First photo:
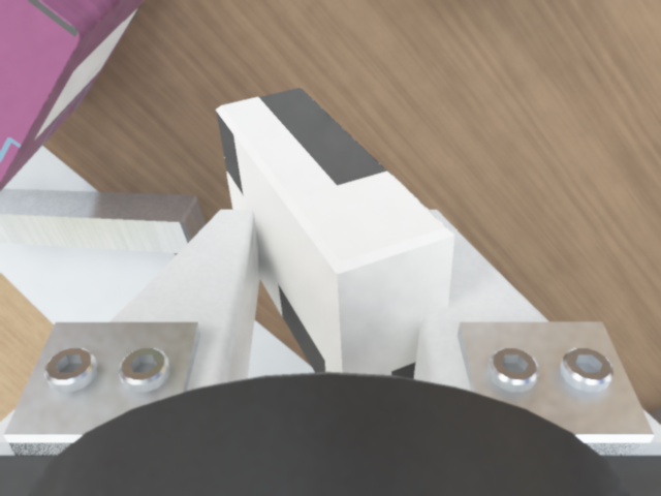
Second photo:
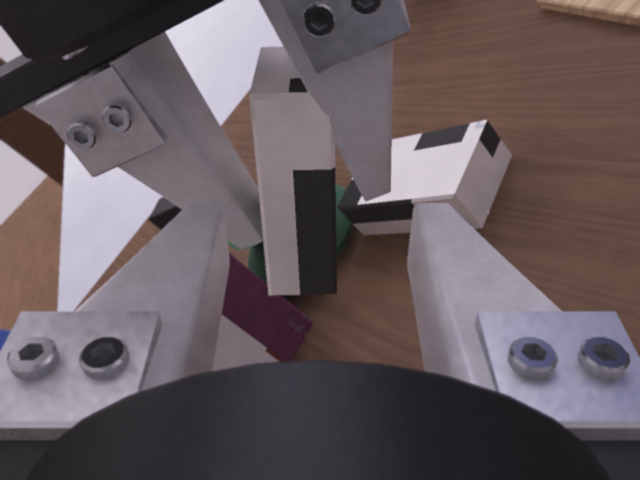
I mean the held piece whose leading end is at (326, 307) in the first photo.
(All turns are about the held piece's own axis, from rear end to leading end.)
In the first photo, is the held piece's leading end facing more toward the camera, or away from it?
away
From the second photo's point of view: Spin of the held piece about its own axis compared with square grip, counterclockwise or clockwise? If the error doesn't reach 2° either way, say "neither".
clockwise
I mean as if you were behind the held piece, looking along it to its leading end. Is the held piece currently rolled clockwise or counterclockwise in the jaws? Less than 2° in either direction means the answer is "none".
counterclockwise
